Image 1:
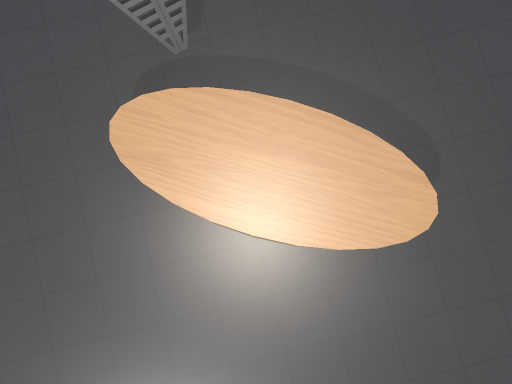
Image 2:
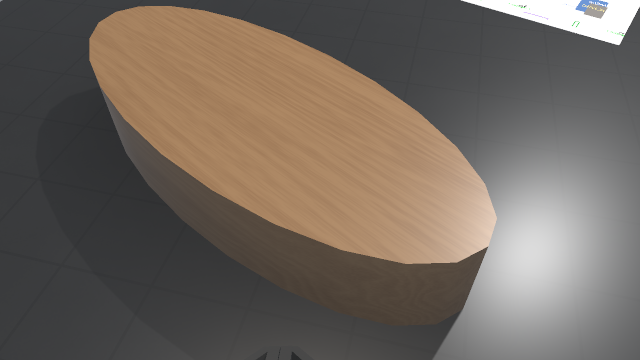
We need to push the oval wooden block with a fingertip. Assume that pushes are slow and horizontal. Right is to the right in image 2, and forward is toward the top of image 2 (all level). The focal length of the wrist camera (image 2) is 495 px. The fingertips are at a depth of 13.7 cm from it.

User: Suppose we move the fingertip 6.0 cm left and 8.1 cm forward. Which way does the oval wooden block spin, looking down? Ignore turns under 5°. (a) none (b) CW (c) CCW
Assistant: a

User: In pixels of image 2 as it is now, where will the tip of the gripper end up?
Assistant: (139, 154)
